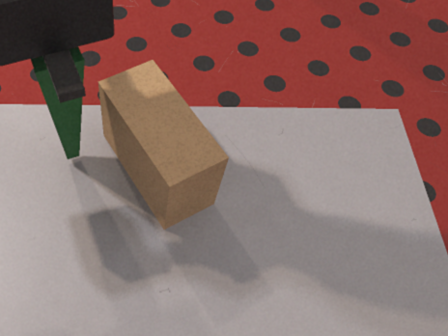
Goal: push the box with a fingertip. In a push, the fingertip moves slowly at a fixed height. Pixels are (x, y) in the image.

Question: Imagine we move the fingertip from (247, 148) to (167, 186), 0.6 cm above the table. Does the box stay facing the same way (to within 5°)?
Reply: No.
